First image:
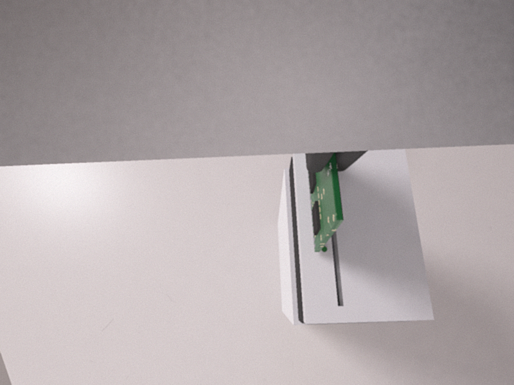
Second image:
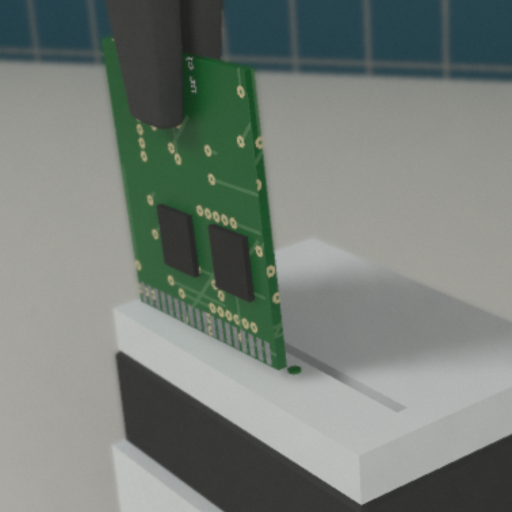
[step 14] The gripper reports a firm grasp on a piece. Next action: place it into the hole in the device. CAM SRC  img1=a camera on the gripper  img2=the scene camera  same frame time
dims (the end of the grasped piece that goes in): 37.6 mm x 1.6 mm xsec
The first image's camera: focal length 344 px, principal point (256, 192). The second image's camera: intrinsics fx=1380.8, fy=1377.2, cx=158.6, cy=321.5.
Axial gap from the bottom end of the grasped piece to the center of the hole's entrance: 1.0 mm

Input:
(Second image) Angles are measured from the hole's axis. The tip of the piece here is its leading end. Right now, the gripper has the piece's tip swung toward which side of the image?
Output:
Right

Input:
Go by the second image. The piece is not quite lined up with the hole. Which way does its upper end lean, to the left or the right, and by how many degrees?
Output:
To the left, 2°
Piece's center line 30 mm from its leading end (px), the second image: (184, 145)
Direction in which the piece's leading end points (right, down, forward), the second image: [0.13, 0.91, 0.40]

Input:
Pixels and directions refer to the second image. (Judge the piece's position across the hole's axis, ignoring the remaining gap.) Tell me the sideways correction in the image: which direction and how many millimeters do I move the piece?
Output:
Right, 15.4 mm

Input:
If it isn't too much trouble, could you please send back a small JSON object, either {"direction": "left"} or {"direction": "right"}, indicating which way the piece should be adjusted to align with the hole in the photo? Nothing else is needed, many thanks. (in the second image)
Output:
{"direction": "right"}
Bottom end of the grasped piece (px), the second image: (209, 332)
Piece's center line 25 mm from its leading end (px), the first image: (321, 173)
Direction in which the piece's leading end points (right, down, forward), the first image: [0.05, 0.33, 0.94]
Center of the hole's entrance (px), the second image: (315, 362)
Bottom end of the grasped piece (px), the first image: (312, 199)
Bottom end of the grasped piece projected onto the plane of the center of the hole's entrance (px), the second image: (209, 338)
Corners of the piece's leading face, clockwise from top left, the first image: (306, 152), (310, 152), (319, 252), (314, 252)
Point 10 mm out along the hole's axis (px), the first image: (340, 244)

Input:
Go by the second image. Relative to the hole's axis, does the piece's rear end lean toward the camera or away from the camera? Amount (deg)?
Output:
Away, 2 deg

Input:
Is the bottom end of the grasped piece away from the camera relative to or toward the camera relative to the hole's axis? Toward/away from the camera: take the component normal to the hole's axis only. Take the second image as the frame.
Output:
Away

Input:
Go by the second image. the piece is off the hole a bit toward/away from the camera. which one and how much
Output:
away, 10.8 mm
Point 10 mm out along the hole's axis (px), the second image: (311, 300)
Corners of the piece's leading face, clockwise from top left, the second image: (141, 302), (149, 299), (287, 367), (278, 371)
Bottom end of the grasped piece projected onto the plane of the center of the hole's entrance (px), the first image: (311, 200)
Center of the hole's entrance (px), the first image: (335, 248)

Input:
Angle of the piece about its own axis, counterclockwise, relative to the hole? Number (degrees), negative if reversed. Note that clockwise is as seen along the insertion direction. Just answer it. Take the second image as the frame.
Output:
0

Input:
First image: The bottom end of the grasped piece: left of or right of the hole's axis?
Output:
Left
